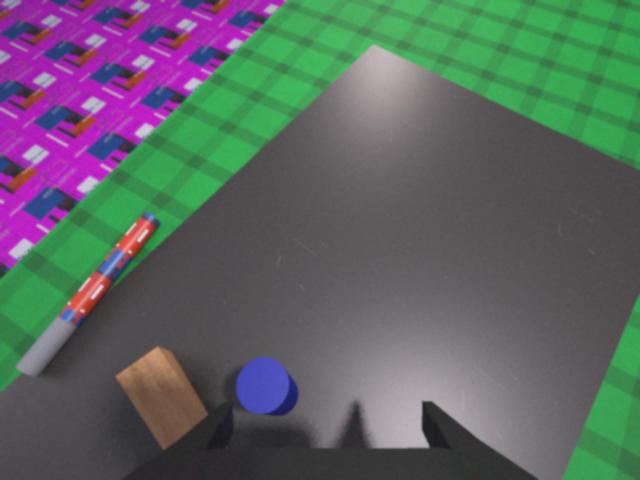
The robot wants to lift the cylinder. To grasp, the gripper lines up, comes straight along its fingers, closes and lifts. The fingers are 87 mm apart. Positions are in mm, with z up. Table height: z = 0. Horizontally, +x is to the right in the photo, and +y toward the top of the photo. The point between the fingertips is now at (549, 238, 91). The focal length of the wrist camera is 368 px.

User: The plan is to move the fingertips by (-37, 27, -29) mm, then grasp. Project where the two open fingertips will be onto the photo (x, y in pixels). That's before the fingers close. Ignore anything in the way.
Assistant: (185, 364) and (339, 363)

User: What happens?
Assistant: It's held firmly, and lifts cleanly.
